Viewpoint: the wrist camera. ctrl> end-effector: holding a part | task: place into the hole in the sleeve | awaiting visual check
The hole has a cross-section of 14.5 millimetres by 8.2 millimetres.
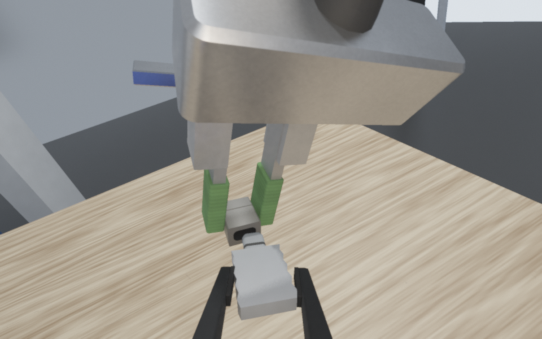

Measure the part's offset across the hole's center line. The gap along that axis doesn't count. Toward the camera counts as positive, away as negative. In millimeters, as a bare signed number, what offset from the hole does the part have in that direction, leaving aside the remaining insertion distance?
-3.0

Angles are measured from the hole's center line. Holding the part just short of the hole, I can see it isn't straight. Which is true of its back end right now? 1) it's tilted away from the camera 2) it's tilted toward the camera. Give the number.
2

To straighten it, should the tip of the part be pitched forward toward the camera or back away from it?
The tip should be pitched forward toward the camera.

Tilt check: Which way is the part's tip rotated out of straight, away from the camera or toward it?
The tip is rotated 9° away from the camera.

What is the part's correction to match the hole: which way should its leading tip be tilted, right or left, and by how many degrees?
Left, 6 degrees

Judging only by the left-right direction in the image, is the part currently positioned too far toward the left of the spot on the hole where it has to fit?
No
